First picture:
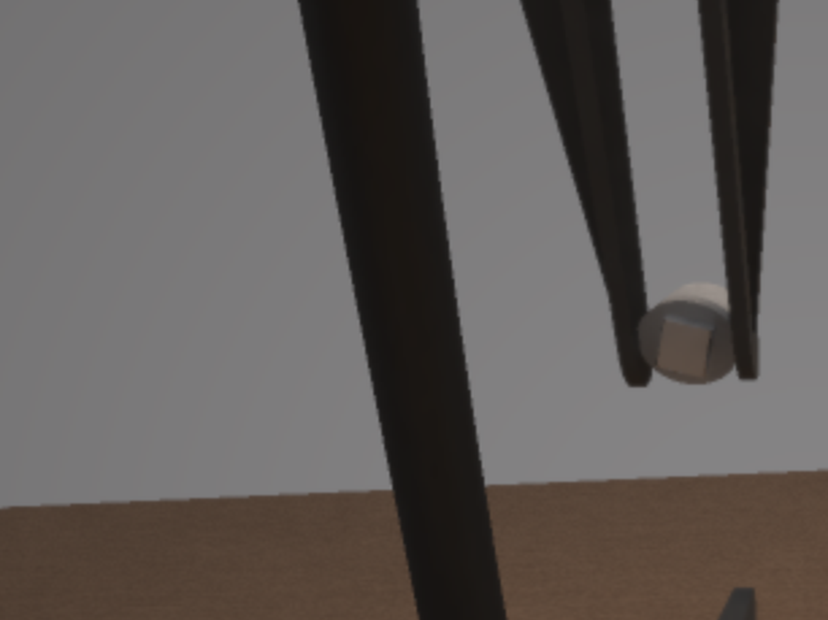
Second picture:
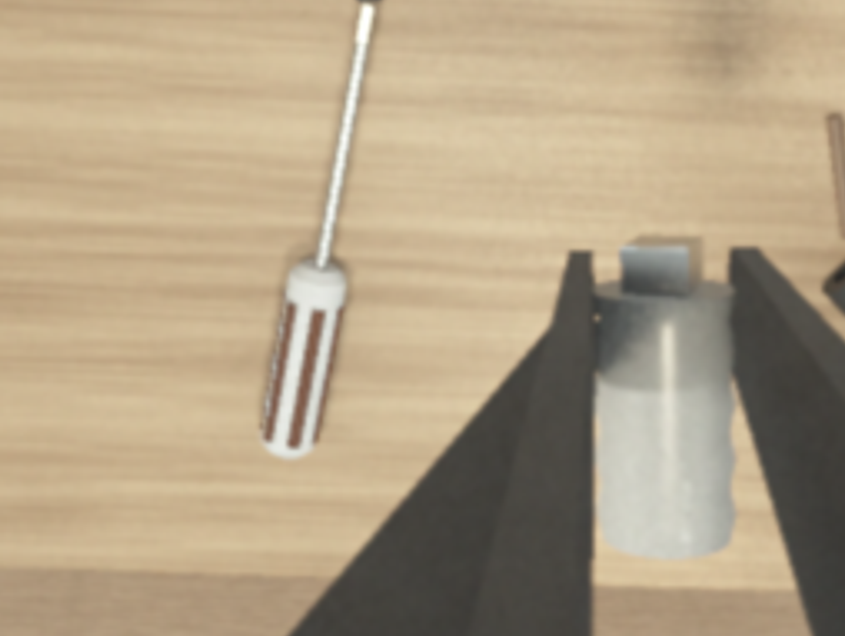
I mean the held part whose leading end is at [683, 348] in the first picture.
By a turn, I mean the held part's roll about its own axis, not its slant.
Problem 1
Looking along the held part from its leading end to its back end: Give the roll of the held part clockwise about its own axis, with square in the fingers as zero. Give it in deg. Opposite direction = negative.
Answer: 17

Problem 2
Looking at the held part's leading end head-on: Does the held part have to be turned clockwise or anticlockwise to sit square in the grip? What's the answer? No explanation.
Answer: anticlockwise

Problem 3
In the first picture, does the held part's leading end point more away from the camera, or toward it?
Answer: toward

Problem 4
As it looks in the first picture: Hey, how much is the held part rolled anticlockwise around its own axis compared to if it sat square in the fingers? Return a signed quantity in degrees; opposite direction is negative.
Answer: -17

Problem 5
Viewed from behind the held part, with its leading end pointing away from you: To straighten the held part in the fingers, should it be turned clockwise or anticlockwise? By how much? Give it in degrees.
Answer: 17° clockwise
